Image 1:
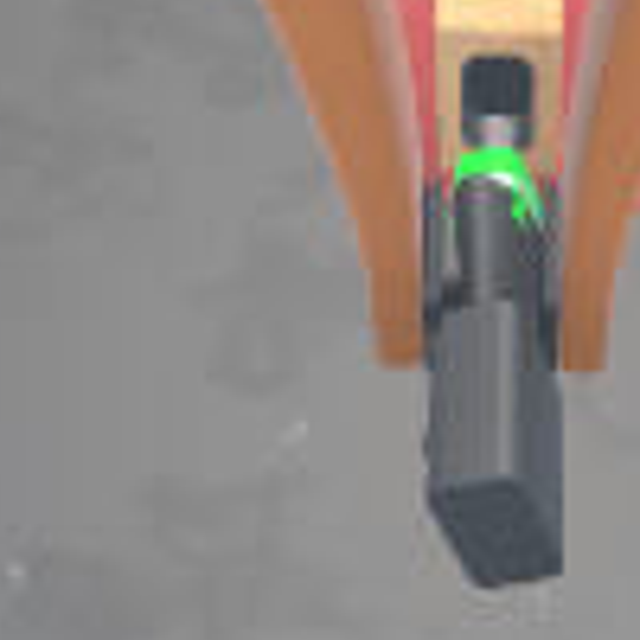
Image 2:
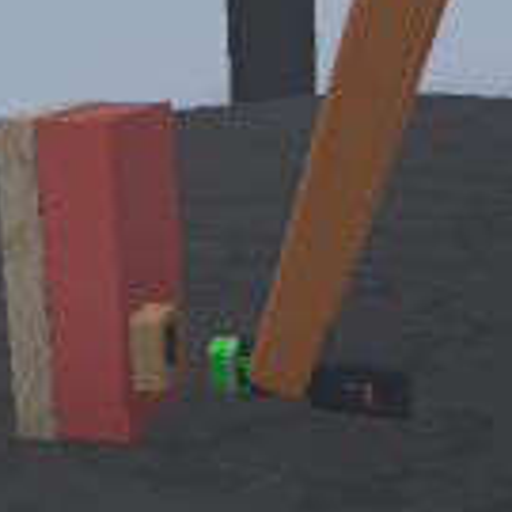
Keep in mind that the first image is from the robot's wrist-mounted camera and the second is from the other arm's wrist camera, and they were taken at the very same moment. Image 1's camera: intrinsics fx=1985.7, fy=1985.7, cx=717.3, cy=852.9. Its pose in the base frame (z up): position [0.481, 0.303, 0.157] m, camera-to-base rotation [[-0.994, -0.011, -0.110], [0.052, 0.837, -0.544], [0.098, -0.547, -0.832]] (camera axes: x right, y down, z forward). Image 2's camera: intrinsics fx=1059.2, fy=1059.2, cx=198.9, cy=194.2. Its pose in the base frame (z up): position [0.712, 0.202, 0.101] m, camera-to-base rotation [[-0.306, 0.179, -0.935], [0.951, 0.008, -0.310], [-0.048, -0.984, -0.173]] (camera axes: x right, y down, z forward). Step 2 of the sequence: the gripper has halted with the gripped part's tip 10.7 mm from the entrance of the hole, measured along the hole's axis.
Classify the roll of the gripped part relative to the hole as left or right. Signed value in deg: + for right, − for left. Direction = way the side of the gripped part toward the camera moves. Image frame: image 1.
-19
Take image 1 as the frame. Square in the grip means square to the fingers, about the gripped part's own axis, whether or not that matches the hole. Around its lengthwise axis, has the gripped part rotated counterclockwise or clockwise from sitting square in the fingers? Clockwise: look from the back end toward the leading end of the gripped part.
counterclockwise
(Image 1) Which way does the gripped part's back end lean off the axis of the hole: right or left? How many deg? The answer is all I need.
0 degrees
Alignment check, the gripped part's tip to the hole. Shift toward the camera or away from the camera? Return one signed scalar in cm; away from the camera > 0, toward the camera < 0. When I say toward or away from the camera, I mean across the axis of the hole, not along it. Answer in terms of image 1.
-0.30
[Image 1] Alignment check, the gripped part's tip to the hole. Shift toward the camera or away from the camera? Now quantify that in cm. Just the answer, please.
0.30 cm toward
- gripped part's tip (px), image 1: (500, 193)
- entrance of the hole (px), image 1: (498, 105)
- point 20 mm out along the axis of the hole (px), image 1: (496, 228)
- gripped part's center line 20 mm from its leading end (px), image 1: (498, 331)
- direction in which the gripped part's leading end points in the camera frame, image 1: [-0.05, -0.87, 0.50]
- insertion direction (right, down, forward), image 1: [-0.05, -0.84, 0.54]
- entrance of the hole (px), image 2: (171, 348)
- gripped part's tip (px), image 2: (214, 362)
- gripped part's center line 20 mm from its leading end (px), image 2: (296, 371)
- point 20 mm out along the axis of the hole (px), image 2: (251, 352)
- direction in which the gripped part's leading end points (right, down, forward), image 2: [-0.95, -0.06, 0.30]
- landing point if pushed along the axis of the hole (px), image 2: (172, 359)
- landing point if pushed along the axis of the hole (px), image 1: (501, 129)
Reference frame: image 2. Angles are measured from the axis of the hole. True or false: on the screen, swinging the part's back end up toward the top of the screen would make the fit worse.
False
